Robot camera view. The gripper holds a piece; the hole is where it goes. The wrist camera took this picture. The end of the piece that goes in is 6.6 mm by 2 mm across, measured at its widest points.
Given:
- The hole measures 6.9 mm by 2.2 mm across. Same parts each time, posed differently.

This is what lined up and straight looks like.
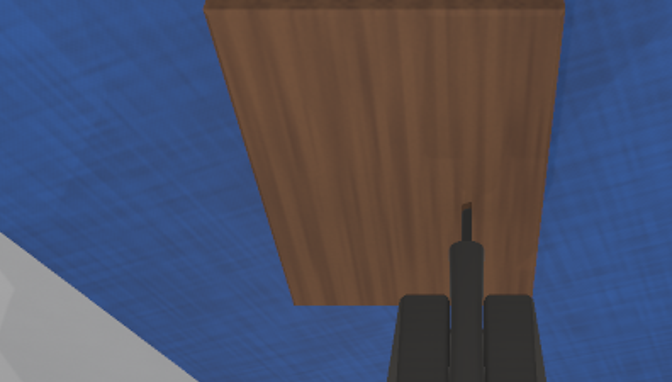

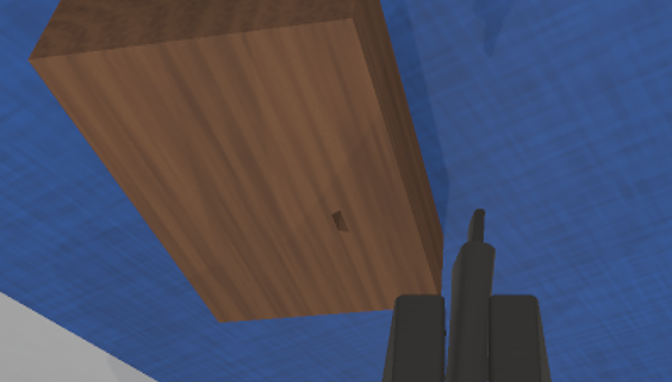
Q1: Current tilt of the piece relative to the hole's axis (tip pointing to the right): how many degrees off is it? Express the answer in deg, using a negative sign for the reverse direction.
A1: 2
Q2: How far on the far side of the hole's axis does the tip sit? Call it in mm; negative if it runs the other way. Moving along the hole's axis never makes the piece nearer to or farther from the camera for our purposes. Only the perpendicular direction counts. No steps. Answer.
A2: -7.6
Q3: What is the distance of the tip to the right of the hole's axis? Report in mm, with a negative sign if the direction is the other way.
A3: 27.9
